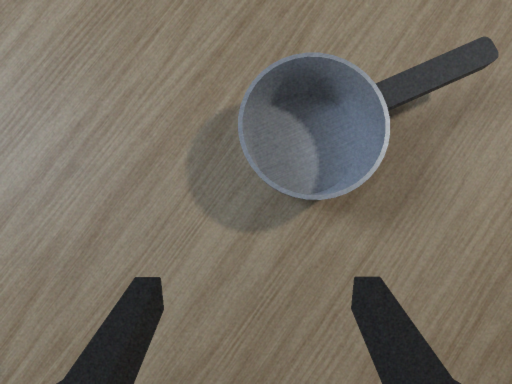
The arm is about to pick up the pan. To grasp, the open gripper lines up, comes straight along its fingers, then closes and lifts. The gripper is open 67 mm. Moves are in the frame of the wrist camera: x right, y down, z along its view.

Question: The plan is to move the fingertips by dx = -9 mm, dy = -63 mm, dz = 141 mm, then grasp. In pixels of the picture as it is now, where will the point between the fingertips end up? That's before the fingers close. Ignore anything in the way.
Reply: (244, 156)

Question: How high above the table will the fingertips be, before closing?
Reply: 55 mm

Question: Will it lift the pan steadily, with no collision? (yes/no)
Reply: no
